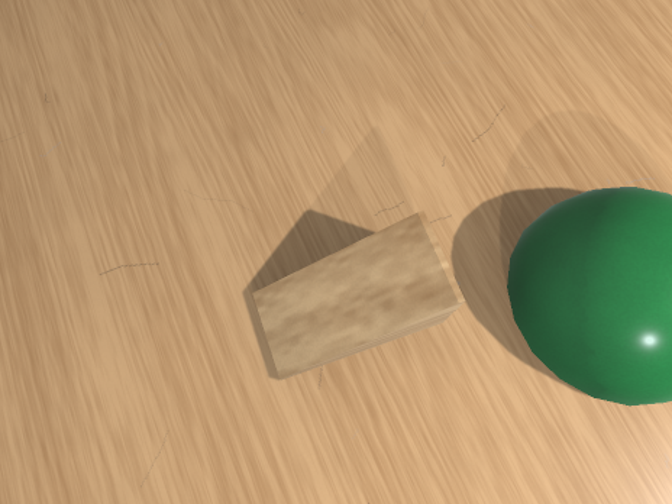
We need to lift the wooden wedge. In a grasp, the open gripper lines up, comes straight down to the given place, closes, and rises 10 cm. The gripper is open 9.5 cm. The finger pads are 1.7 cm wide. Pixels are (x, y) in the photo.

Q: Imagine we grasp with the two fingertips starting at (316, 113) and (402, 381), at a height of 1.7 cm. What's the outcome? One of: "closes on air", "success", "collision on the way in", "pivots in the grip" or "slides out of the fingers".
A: success
